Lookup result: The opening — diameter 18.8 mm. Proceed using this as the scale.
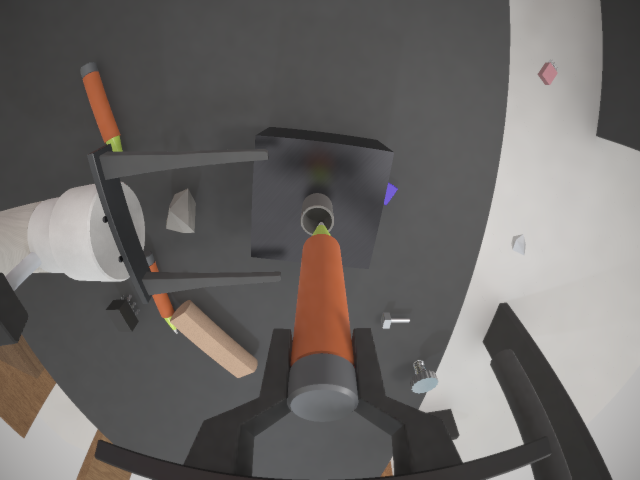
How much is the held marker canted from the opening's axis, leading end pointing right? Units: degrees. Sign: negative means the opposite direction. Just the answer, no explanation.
0

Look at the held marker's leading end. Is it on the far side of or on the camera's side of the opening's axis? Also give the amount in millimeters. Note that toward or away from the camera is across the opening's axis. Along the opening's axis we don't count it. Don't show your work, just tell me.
3.9 mm to the camera's side

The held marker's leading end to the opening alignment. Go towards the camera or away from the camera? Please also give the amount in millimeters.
3.9 mm away

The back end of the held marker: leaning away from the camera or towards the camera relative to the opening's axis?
Towards

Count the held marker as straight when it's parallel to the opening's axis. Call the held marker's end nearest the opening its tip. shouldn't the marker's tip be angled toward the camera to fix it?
yes

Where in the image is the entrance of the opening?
(317, 221)

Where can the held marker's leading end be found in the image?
(321, 223)

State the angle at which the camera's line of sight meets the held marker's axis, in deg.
23

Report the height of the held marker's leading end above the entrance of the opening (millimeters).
11.7

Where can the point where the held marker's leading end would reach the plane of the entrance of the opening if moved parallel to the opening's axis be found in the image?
(321, 215)

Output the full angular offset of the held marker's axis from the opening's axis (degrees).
2
